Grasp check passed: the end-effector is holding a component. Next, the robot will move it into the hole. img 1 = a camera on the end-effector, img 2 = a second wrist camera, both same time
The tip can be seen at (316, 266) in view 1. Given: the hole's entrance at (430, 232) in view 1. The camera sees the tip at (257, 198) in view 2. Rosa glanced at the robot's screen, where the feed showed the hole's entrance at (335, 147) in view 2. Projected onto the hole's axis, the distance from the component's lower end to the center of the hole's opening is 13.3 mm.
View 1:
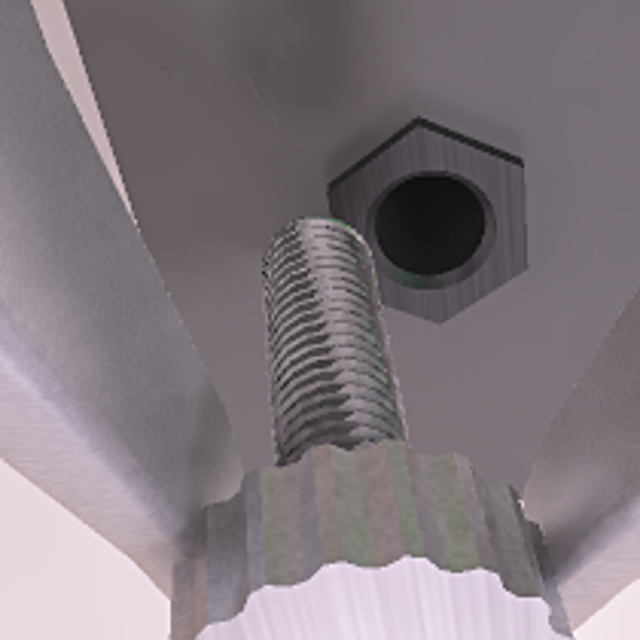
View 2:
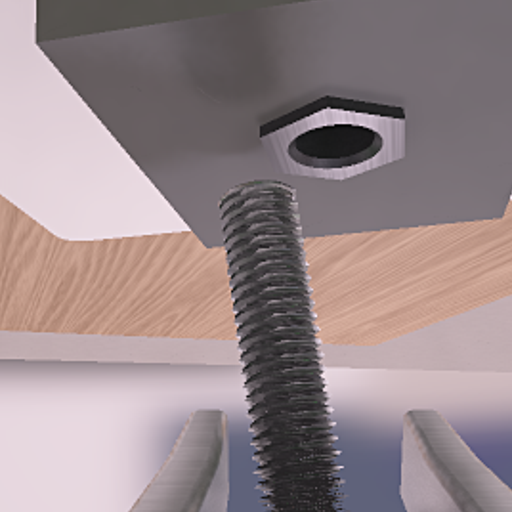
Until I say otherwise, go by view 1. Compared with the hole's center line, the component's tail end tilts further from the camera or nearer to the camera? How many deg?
4° nearer
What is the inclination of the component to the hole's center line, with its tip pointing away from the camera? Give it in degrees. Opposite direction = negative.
4
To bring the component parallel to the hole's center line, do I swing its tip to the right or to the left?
Right
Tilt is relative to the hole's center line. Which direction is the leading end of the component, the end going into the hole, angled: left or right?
left
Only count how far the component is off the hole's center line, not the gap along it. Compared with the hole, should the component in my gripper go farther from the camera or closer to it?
It should go farther from the camera.
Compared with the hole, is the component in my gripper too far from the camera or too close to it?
It's too close to the camera.
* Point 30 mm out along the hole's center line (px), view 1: (436, 332)
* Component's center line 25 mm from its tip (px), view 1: (327, 346)
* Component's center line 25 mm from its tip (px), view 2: (271, 291)
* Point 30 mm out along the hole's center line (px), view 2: (343, 259)
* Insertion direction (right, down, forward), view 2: [-0.05, -0.97, 0.24]
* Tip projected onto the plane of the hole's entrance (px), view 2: (254, 149)
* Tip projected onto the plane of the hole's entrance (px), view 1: (318, 224)
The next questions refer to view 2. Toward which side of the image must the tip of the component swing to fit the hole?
Right
